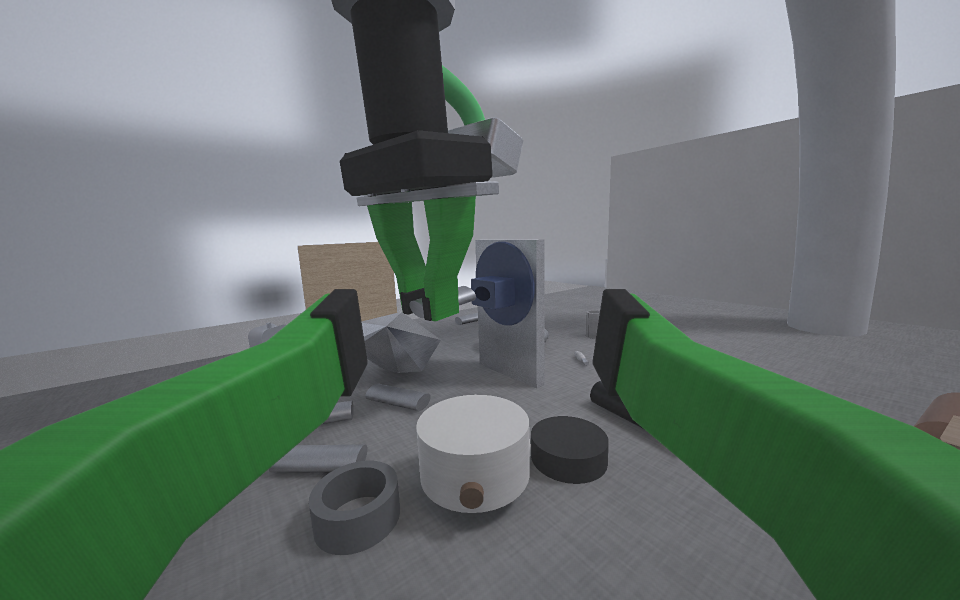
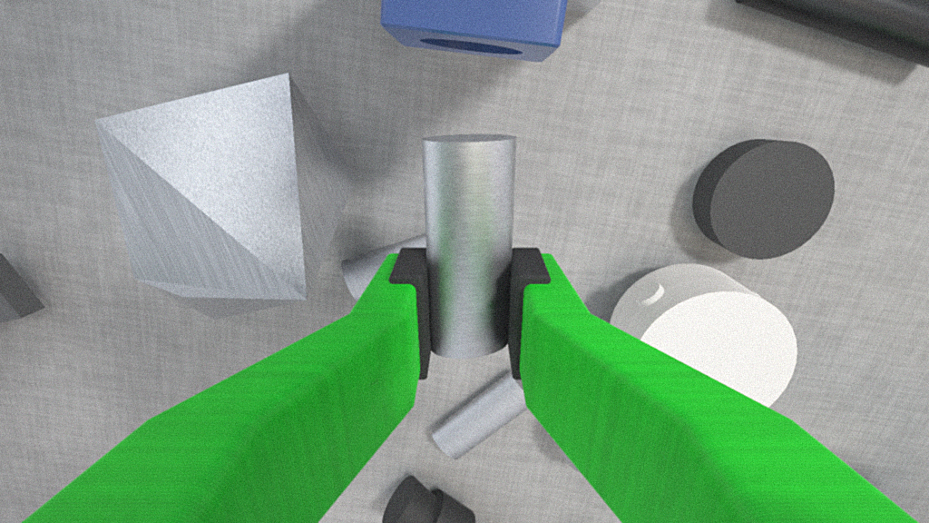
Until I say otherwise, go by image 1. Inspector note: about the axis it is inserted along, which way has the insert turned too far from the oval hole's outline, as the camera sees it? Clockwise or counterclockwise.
clockwise
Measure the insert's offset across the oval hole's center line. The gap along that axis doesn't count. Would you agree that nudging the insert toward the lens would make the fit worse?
Yes
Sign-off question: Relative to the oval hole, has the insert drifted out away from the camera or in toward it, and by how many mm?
In toward the camera, 2.0 mm
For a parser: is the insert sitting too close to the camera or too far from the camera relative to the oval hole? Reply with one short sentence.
It is too close to the camera.
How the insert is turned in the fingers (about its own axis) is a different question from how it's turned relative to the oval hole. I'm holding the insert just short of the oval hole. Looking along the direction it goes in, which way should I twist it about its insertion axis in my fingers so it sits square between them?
Counterclockwise
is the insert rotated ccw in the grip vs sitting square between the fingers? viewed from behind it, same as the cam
no
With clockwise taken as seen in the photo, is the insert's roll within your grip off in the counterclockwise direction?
No
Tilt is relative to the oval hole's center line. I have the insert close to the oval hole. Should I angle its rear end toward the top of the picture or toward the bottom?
Top
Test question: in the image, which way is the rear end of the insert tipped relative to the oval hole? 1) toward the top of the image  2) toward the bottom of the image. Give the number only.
2
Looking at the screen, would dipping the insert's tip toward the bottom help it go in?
Yes
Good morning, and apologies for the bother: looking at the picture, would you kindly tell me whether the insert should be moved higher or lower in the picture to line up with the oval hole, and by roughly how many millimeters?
Lower, by 2.1 mm
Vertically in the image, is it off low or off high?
High
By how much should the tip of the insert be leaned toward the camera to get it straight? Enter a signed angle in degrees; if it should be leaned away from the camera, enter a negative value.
5°
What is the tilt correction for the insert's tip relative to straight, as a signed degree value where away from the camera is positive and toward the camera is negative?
-5°
